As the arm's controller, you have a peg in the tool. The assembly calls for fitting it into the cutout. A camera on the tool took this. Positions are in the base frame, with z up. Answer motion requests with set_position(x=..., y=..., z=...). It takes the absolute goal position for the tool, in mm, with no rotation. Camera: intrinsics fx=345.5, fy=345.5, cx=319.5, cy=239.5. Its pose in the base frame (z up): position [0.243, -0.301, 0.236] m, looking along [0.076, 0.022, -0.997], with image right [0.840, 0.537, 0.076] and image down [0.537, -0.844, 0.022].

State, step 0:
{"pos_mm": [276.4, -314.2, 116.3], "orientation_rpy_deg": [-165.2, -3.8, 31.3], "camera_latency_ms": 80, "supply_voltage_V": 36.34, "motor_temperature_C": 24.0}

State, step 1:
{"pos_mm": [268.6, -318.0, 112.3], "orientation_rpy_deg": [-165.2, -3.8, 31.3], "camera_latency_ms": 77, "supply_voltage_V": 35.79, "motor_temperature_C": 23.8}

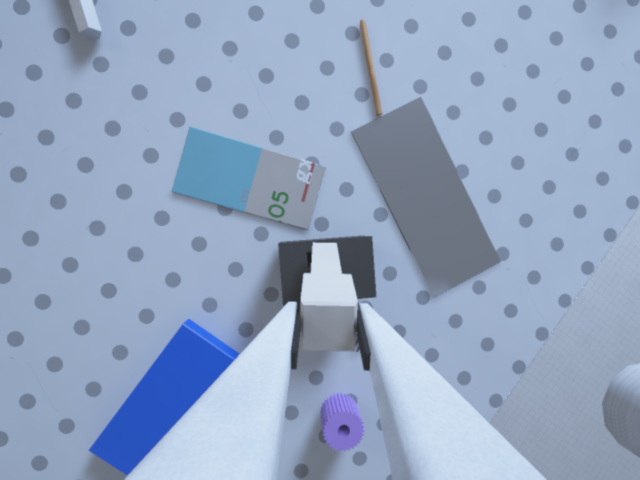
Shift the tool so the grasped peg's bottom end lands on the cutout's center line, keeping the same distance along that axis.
set_position(x=269.5, y=-324.5, z=112.3)
